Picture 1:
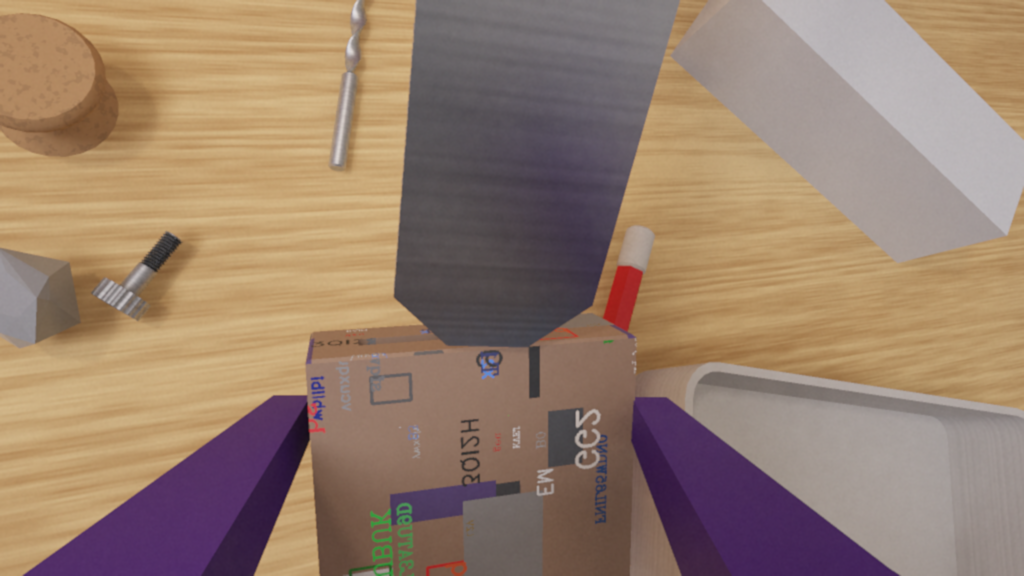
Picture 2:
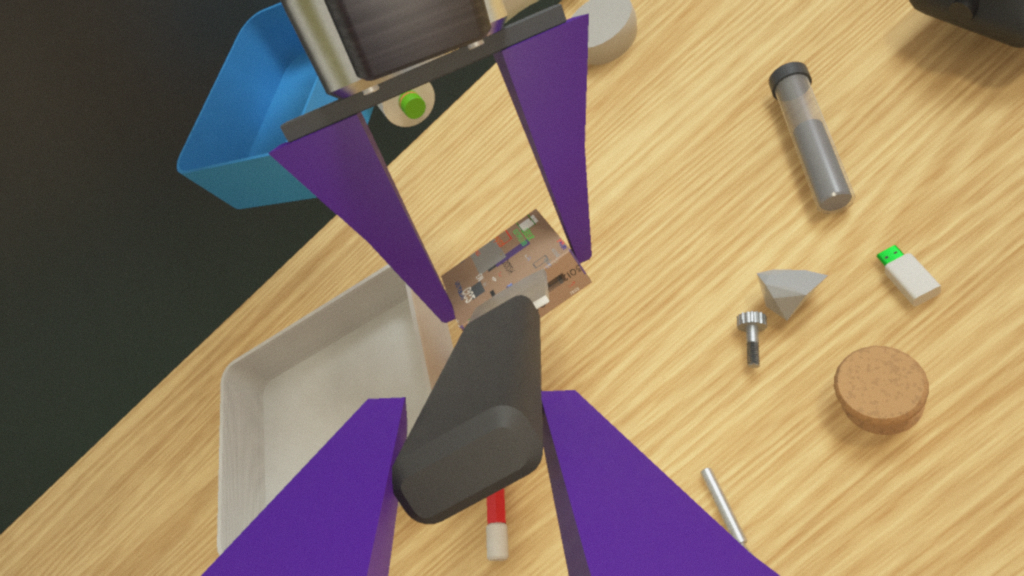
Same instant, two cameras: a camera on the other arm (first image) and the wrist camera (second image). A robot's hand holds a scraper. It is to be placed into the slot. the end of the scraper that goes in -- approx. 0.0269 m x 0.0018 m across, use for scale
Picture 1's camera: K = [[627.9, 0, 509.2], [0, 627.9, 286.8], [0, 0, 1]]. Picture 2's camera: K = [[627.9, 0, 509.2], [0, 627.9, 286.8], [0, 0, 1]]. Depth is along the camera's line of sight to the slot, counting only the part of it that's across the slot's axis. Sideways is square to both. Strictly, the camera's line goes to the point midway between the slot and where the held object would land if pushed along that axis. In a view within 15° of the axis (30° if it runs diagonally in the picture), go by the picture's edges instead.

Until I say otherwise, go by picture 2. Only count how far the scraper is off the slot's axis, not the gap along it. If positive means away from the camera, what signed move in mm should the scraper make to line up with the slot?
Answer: +9 mm

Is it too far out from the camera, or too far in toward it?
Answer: Too far in toward the camera, 9 mm.

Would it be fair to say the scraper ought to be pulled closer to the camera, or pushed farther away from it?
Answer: pushed

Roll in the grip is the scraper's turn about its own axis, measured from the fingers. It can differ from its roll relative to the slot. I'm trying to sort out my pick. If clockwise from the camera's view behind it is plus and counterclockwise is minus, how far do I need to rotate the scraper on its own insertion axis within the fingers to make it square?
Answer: 30°

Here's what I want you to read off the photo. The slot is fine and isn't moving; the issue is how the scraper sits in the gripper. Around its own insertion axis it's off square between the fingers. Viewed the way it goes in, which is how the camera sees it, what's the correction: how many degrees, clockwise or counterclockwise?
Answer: 30 degrees clockwise

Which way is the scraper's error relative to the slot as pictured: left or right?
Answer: Left

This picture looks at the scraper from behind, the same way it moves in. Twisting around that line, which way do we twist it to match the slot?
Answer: Counterclockwise.

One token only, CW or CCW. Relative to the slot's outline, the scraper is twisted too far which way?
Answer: CW

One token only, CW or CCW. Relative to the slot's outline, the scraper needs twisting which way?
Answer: CCW

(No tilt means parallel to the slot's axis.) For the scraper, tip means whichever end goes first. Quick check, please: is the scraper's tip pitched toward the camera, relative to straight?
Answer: No

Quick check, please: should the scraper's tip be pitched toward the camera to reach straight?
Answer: Yes

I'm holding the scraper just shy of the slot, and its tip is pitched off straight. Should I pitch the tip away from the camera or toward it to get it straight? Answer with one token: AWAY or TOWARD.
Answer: TOWARD

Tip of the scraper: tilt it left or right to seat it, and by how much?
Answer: Left by 6°

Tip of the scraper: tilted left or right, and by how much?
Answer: Right by 6°

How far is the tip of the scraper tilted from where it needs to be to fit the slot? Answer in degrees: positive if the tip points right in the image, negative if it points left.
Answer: +6°
